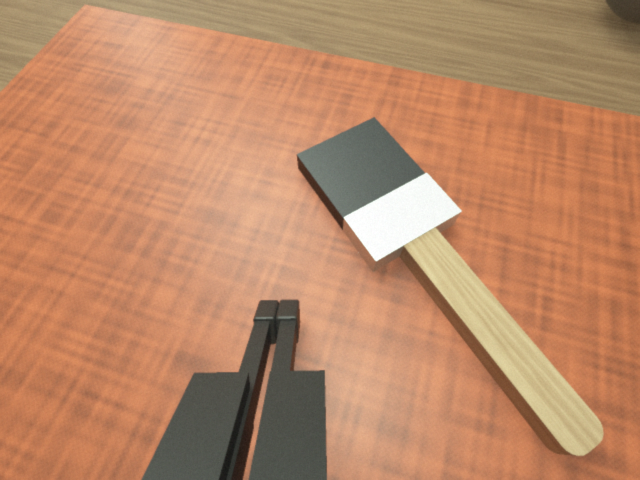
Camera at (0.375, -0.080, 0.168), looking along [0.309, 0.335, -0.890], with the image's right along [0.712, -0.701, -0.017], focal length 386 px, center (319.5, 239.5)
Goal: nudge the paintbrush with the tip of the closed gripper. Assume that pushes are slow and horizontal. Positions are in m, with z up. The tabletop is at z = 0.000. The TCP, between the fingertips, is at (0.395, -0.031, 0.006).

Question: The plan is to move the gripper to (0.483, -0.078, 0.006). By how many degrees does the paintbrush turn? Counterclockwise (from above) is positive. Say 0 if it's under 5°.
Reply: 29

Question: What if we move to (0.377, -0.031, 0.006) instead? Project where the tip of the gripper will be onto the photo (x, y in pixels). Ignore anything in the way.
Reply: (247, 342)

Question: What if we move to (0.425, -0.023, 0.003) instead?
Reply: (316, 258)
